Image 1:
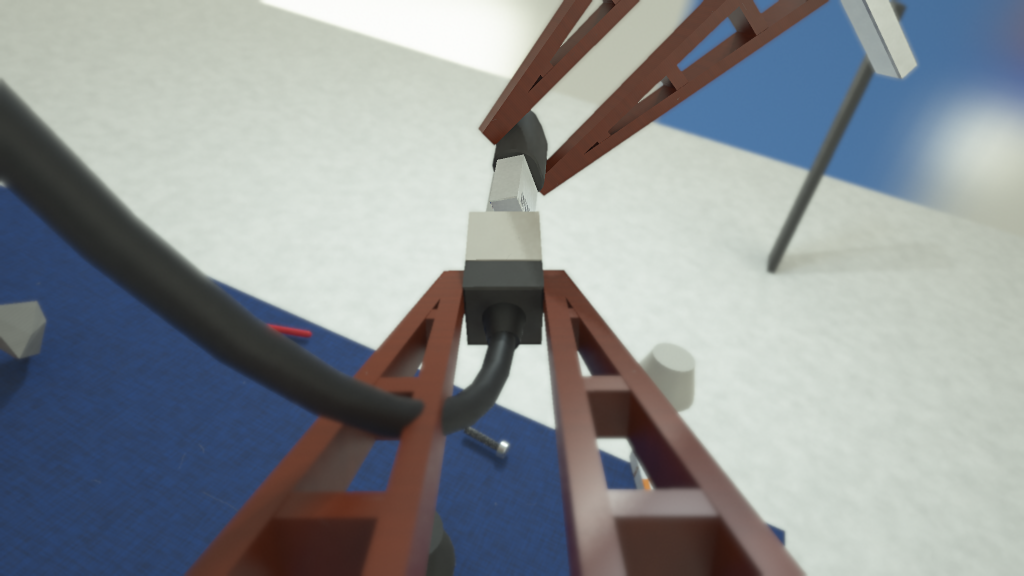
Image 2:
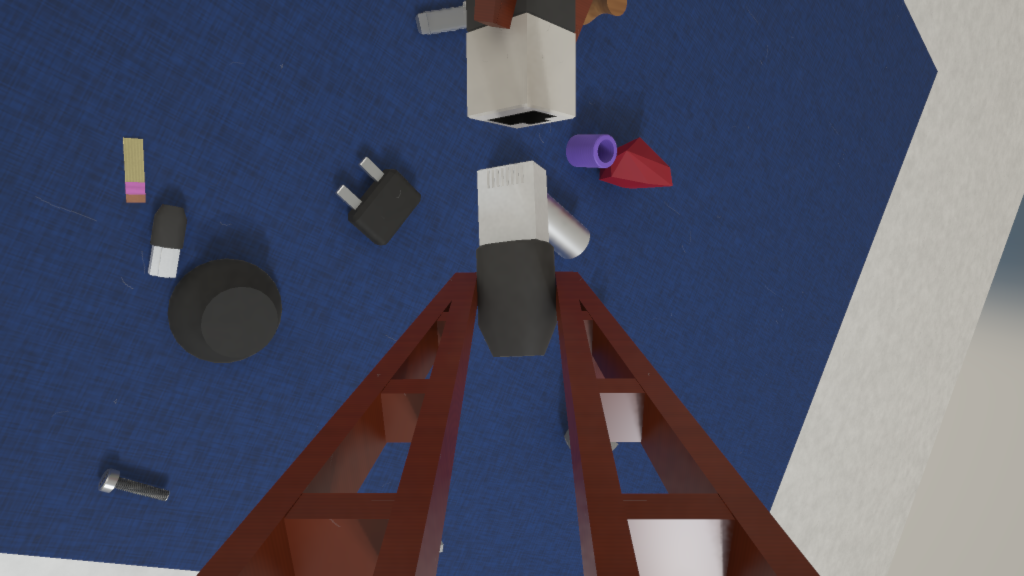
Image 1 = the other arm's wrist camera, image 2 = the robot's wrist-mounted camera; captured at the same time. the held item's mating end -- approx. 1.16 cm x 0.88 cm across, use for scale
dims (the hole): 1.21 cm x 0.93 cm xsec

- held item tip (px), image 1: (511, 218)
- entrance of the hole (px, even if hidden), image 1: (504, 239)
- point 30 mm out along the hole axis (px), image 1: (505, 166)
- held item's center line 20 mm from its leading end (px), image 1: (520, 162)
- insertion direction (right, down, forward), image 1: [0.00, 0.66, -0.75]
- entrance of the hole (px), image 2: (521, 118)
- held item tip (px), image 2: (511, 169)
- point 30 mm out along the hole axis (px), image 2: (522, 274)
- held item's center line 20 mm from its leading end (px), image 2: (515, 272)
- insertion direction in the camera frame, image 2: [-0.01, -1.00, -0.05]
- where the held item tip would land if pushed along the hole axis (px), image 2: (511, 118)
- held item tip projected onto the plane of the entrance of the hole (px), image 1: (511, 244)
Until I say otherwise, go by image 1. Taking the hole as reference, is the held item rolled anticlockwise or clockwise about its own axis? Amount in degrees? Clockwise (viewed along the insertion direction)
18 degrees clockwise
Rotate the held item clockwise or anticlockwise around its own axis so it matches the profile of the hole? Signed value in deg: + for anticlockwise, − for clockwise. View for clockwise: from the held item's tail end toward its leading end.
18
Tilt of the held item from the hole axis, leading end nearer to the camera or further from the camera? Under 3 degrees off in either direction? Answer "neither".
further
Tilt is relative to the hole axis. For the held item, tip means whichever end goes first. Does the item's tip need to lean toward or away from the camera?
It needs to lean toward the camera.
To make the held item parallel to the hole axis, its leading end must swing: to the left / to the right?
right
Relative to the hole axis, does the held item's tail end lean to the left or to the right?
right
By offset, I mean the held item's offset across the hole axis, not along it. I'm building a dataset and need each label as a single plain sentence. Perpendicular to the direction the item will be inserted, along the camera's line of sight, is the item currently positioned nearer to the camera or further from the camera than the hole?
It is positioned further from the camera.
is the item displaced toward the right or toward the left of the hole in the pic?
toward the right
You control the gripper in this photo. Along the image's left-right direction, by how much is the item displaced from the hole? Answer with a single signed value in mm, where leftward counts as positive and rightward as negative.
-1.5 mm
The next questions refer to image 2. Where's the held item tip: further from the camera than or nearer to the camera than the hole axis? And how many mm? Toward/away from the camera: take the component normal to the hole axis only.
0.2 mm nearer
